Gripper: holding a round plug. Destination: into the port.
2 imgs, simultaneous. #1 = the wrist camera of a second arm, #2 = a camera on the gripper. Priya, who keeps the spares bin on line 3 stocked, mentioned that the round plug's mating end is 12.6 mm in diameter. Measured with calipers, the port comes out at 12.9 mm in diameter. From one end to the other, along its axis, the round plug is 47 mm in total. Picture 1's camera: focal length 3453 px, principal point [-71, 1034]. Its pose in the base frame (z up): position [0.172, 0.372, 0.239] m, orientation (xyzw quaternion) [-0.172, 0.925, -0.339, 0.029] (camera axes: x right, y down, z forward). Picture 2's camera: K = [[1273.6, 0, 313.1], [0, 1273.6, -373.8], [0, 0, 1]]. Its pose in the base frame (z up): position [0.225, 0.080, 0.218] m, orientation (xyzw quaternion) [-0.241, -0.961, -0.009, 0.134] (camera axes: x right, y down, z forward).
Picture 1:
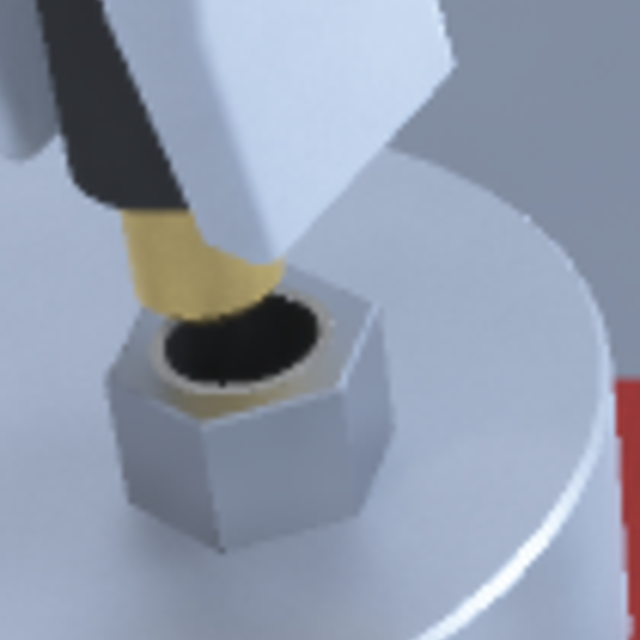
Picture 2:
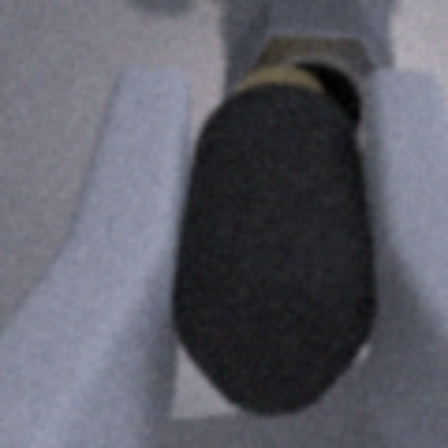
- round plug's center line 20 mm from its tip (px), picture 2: [276, 191]
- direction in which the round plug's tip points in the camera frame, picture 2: [-0.02, -0.08, 1.00]
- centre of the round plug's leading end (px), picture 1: [212, 293]
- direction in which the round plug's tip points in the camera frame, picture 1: [0.20, 0.70, 0.69]
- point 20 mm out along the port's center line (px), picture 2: [315, 192]
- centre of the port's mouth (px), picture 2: [312, 110]
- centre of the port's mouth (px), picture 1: [241, 339]

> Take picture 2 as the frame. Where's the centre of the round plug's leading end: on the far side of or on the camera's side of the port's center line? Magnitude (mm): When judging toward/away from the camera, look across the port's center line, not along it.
1.4 mm to the camera's side
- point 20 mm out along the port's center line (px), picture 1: [207, 124]
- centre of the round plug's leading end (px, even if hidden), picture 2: [278, 108]
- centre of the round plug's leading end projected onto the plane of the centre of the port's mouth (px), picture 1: [215, 315]
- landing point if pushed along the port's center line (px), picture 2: [278, 100]

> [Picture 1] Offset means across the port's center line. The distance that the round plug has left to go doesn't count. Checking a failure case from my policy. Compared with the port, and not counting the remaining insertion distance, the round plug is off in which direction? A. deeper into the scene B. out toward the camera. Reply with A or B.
A

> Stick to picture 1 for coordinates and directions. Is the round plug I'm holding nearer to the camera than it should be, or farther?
It's farther than it should be.

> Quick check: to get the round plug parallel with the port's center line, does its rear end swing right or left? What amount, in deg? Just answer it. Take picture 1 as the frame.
0°
